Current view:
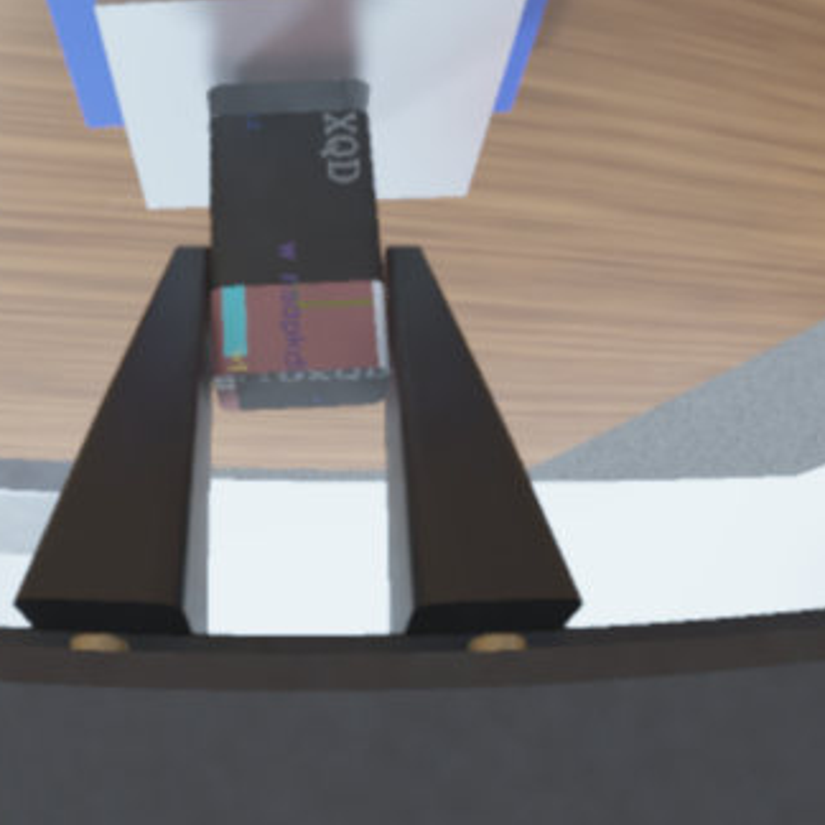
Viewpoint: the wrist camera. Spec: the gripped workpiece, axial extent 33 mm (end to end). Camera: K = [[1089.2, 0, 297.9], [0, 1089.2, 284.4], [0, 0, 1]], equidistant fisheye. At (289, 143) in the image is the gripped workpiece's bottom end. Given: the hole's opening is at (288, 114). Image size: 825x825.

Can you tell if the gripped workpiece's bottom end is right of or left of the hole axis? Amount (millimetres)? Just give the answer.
Left, 0.1 mm
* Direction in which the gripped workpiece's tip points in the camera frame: [-0.05, -0.93, 0.37]

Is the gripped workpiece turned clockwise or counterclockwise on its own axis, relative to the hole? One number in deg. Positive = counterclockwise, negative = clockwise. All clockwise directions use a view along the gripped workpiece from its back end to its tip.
0

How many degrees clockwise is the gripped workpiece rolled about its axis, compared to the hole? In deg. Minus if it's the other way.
0
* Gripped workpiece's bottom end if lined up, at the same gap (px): (290, 143)
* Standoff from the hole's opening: 4.3 mm
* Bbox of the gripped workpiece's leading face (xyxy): [206, 109, 370, 174]

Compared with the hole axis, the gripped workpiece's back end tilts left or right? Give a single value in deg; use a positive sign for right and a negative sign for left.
0
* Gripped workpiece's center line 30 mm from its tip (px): (300, 366)
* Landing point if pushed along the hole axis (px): (287, 114)
